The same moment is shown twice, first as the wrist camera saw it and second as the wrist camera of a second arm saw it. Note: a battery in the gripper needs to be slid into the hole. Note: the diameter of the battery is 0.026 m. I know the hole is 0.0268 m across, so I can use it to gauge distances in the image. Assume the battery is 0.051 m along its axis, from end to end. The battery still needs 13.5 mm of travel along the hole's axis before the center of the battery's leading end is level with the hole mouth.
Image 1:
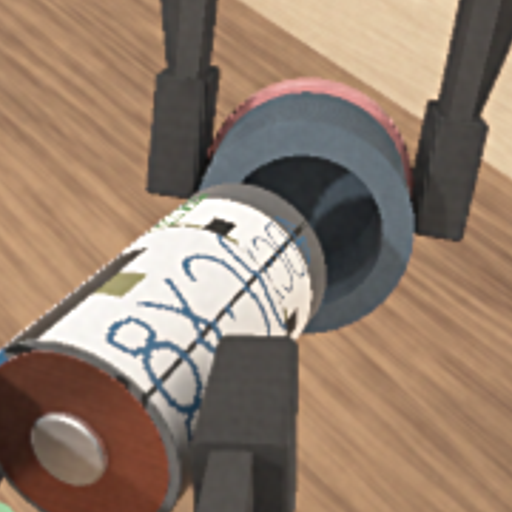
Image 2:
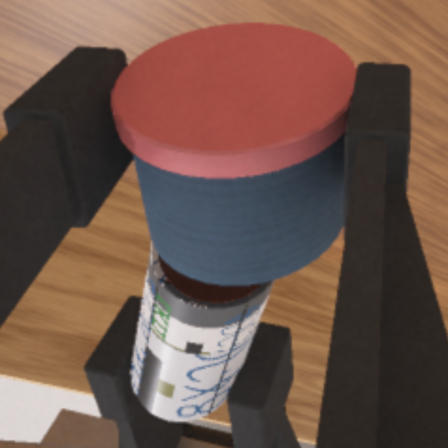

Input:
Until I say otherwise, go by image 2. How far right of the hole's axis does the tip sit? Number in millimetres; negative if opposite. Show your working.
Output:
Tip at (218, 248), hole at (251, 205)
Gap along the axis ≈ 13.5 mm
Pushed straight in, it lands at (211, 198)
Its miss has a component of 38.5 px left
Scale that way ≈ 5.41 px/mm
Offset = 38.5 / 5.41 = 7.1 mm
=> -7.1
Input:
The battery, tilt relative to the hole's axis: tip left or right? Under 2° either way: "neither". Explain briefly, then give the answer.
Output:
Tip at (218, 248)
50 mm back along its center line: (186, 365)
If it were straight, that would be at (238, 392)
The difference has a component of 50.1 px left
At about 4.28 px/mm, that's 50.1 / 4.28 = 11.7 mm
Its back end leans asin(11.7 / 50) = 14° that way, so its tip points right
=> right
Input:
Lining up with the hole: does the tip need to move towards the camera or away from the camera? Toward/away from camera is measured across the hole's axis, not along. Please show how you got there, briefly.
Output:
Image 2: tip at (218, 248), hole at (251, 205)
Image 1: tip at (246, 263), hole at (301, 234)
Let g be the gap along the axis, d the offset away from image 2's camera, and s the offset to the right in image 2
s ≈ -7.1 mm
In image 2 it looks 7.5 mm out along the axis: 0.73 g - 0.69 d - 0.03 s = 7.5
In image 1 it looks 5.4 mm out along the axis: 0.35 g + 0.87 d + 0.35 s = 5.4
Solving: g = 13.4 mm, d = 3.7 mm
=> towards
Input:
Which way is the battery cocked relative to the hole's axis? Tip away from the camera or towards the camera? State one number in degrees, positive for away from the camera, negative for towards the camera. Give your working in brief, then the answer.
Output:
Tip at (218, 248)
50 mm back along its center line: (186, 365)
If it were straight, that would be at (238, 392)
The difference has a component of 33.7 px away from the camera
At about 3.78 px/mm, that's 33.7 / 3.78 = 8.9 mm
Its back end leans asin(8.9 / 50) = 10° that way, so its tip points towards the camera
=> -10
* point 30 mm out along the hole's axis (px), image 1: (292, 310)
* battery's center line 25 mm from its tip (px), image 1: (173, 339)
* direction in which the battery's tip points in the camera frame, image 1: [0.36, -0.47, 0.81]
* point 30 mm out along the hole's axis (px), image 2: (261, 308)
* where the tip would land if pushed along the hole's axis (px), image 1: (253, 233)
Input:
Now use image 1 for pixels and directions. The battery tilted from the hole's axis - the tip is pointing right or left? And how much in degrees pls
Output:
right, 16°
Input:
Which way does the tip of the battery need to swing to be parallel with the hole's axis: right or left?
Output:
left
